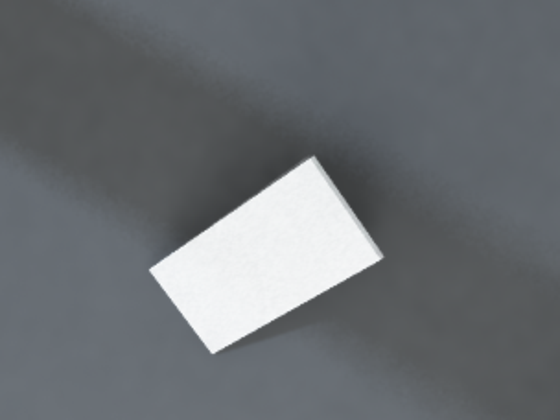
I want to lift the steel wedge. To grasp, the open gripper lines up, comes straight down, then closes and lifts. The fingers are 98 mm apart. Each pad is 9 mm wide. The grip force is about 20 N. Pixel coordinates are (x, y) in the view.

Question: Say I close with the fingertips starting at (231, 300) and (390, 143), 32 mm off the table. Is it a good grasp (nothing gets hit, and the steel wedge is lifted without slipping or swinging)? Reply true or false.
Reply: false
